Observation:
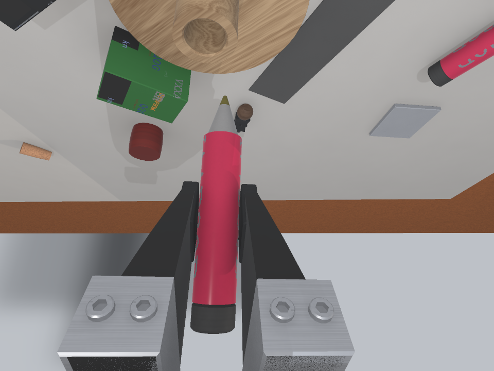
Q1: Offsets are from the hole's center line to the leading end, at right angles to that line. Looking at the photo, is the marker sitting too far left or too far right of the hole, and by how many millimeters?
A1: Too far right, 11.2 mm
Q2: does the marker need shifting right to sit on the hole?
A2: no
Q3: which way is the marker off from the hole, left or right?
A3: right
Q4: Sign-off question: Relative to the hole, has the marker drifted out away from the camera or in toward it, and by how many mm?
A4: Out away from the camera, 4.1 mm
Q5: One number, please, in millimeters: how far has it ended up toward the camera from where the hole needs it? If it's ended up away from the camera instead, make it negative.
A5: -4.1 mm
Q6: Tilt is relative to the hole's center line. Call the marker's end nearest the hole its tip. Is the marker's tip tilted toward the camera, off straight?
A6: Yes.
